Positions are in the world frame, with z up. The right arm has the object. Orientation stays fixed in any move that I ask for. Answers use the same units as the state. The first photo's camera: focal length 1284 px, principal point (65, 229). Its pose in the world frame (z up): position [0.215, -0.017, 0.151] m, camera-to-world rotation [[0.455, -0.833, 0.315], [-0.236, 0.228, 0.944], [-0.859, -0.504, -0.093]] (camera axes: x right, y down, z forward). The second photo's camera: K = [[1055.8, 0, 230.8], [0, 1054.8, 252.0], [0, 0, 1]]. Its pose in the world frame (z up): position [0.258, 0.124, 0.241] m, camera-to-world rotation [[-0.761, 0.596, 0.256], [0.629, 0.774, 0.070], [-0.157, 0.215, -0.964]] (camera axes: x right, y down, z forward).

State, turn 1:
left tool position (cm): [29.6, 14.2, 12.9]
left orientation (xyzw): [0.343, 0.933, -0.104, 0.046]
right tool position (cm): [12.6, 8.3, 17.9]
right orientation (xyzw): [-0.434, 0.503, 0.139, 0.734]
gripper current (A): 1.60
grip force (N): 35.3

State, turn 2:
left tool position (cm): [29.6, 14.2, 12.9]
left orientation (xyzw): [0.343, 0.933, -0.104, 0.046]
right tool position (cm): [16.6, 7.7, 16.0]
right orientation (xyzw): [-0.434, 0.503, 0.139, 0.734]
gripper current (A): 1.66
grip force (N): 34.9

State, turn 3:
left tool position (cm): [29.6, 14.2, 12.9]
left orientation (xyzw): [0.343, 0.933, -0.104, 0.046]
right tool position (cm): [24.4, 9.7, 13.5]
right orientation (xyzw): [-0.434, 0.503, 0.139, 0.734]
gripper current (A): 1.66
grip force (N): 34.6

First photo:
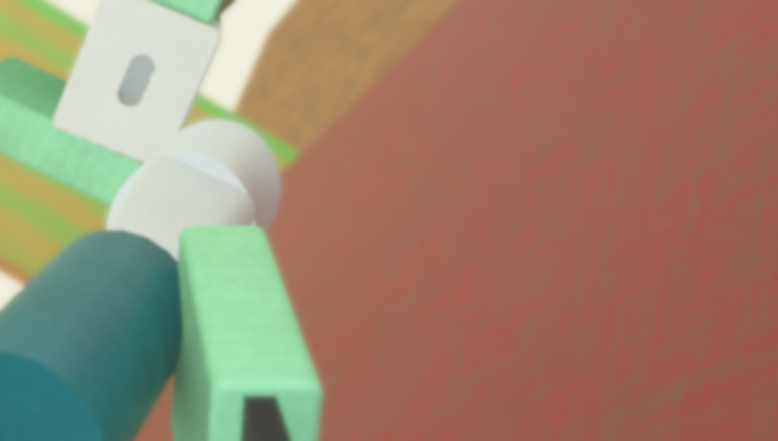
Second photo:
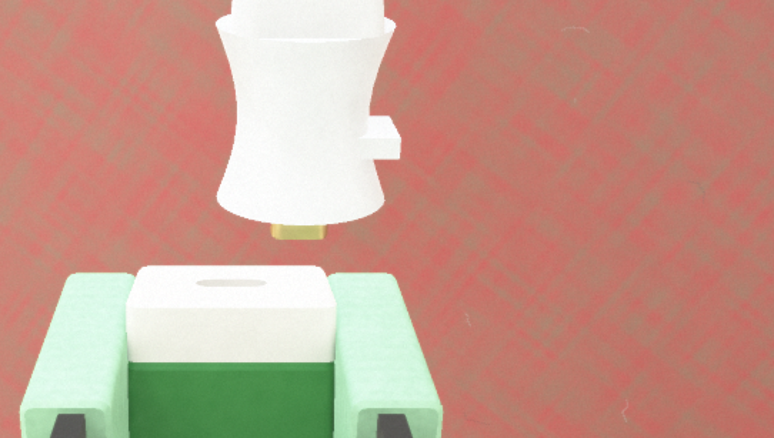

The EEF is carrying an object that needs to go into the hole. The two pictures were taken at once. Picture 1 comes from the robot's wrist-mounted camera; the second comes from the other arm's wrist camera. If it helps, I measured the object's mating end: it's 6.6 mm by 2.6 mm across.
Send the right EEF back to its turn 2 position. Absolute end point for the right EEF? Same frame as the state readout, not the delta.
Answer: [16.6, 7.7, 16.0]
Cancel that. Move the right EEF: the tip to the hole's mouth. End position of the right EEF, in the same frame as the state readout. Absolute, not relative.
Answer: [24.9, 9.5, 15.1]
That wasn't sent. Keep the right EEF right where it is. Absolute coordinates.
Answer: [24.4, 9.7, 13.5]
